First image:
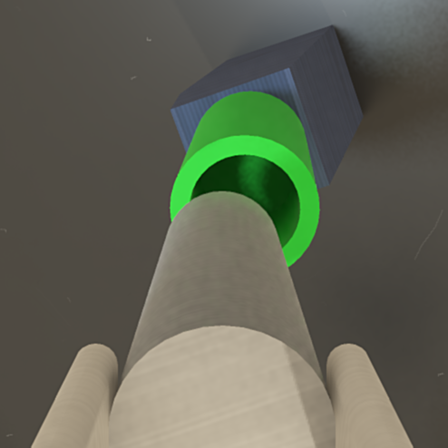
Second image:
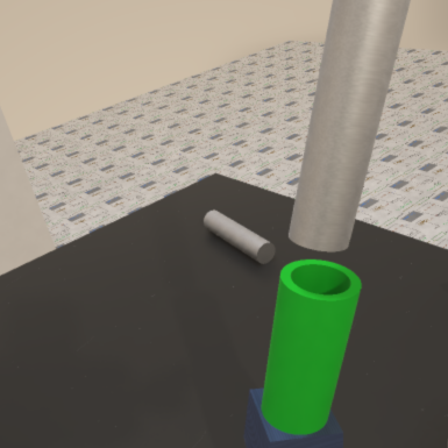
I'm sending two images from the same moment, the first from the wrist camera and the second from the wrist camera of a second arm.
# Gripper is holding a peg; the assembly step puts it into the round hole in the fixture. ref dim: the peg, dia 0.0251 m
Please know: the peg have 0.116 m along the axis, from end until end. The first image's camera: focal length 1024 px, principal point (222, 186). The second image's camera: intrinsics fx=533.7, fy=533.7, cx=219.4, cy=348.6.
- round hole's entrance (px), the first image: (244, 209)
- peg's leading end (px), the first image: (222, 247)
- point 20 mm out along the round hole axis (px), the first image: (242, 230)
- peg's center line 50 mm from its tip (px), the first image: (222, 299)
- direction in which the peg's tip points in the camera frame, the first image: [0.00, -0.12, 0.99]
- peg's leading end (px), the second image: (318, 239)
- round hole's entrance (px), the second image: (320, 278)
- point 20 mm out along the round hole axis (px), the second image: (328, 237)
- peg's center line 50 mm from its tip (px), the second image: (346, 110)
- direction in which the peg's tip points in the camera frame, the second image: [-0.11, 0.84, 0.53]
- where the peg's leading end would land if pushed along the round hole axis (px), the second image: (310, 282)
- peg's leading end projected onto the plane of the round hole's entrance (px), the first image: (225, 224)
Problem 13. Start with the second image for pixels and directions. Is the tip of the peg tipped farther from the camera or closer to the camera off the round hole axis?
closer
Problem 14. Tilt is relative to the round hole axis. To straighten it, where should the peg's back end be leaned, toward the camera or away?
It should be leaned toward the camera.
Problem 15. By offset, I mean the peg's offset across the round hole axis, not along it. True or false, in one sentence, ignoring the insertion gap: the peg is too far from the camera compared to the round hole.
False, it is not too far from the camera.
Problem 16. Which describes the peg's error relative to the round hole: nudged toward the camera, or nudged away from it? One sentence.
It's nudged toward the camera.
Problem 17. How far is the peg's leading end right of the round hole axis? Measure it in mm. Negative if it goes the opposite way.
-4
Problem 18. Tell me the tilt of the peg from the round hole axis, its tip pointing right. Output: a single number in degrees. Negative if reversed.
-2
